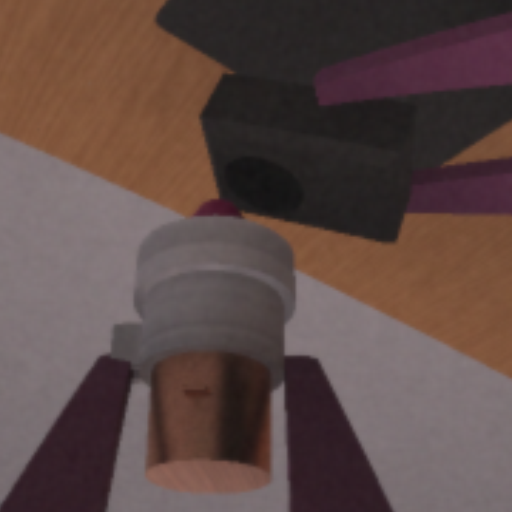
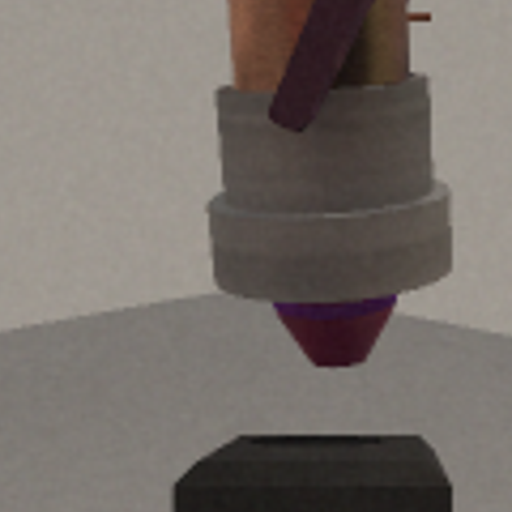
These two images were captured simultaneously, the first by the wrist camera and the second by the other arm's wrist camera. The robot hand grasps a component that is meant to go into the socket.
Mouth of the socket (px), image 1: (263, 185)
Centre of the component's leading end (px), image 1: (218, 210)
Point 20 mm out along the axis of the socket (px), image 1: (229, 261)
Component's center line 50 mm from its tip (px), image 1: (209, 449)
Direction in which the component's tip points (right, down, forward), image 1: [0.01, -0.91, 0.40]
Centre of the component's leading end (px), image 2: (338, 358)
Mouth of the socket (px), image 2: (316, 440)
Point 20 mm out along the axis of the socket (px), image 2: (316, 283)
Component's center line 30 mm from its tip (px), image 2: (324, 131)
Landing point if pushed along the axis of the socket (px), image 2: (338, 437)
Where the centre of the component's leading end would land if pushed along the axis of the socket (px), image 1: (236, 172)
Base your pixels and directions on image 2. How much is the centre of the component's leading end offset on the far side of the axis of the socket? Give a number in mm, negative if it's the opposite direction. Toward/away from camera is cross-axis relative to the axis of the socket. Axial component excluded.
5.6
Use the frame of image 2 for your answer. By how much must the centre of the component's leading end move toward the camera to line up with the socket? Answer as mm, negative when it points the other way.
5.6
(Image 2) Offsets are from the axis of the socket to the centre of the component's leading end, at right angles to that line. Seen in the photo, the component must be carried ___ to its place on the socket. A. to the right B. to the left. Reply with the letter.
B
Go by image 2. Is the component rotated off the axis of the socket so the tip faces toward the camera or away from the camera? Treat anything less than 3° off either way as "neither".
Away
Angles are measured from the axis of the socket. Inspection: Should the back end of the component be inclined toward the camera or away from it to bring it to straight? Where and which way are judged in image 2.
The back end should be inclined 19° away from the camera.
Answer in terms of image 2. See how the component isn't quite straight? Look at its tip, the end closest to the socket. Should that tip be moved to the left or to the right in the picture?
Left
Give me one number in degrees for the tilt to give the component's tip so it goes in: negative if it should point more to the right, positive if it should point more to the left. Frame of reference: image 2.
+3°
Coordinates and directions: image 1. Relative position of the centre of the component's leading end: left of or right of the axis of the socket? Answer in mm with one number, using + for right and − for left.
-6.3
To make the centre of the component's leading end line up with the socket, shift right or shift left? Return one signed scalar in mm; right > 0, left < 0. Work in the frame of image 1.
6.3
